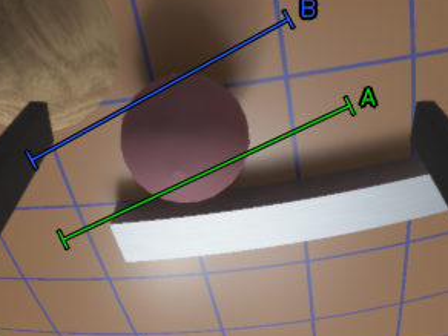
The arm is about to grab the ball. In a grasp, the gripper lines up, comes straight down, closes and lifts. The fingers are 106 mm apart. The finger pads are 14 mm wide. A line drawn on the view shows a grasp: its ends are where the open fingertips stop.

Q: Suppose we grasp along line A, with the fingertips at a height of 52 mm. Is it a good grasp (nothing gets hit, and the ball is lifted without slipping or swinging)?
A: No
